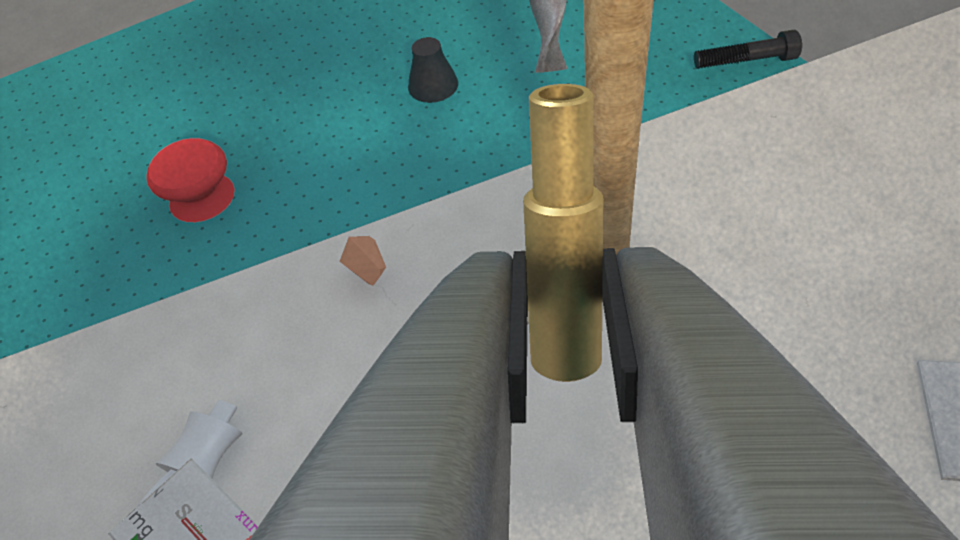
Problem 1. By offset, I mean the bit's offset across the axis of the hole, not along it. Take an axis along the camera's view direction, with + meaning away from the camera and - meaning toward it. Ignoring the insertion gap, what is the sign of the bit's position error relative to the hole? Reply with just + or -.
+
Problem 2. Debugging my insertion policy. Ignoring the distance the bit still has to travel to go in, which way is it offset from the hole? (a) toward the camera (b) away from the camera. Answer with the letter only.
b
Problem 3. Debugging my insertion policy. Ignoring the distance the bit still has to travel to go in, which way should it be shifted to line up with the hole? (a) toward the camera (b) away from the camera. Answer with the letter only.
a
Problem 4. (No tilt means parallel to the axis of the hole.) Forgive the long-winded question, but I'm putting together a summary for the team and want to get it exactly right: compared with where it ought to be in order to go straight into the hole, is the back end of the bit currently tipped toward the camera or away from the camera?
Away
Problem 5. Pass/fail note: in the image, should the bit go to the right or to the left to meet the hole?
To the right
